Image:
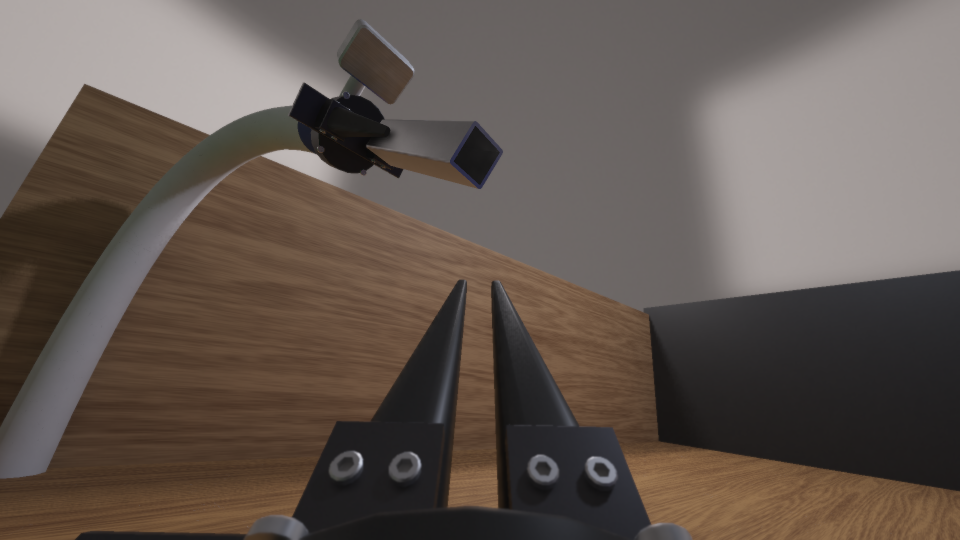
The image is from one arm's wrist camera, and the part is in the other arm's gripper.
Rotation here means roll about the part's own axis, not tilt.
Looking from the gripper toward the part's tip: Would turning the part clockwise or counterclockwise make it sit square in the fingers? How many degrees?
clockwise, 6.5°
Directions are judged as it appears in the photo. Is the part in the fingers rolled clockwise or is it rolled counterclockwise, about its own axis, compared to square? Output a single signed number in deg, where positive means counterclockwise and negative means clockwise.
-6.5
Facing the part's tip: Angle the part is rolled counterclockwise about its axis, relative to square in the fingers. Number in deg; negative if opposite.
-6.5
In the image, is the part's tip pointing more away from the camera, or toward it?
toward
